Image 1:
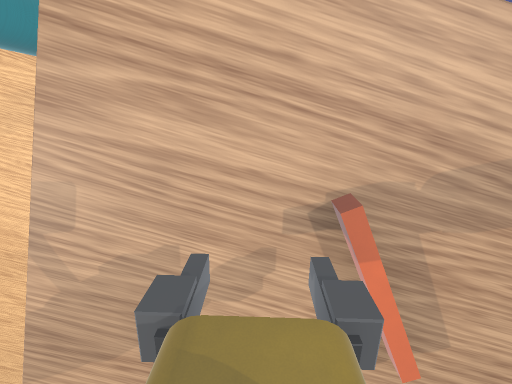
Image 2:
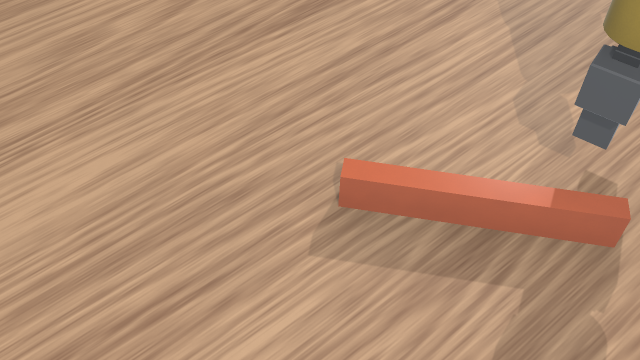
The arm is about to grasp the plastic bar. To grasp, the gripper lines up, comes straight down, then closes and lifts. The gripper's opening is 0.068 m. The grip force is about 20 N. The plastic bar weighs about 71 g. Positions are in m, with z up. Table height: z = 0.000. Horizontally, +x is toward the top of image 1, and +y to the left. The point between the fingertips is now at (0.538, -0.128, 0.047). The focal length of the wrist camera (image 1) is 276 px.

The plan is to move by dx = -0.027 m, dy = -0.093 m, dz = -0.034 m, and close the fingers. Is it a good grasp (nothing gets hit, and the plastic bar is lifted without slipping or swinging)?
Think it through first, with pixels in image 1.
Open fingertips: (330, 274) and (414, 277)
Their height above the table: 0.014 m
Way in: clear.
The fingers overlap it by 0.015 m from their tips.
Width at the pads: 0.026 m
Once gripped, the pads press on it head-on.
Weight: about 71 g
Center of mass: (377, 292), 0.017 m horizontally from the middle of where it's gripped
The pads can hold that.
Answer: Yes
